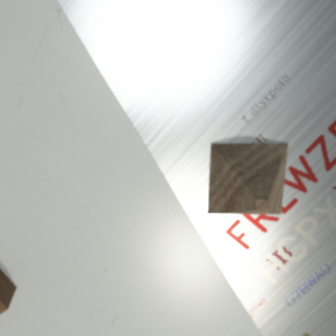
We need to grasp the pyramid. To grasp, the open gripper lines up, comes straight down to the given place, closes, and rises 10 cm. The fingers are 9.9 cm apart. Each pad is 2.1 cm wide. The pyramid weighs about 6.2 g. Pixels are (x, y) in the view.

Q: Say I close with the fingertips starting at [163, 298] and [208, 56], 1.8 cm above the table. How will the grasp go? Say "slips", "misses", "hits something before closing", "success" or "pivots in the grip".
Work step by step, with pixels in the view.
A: Way in: clear.
Between the pads: nothing. They close 1.1 cm to the side of it.
Answer: misses
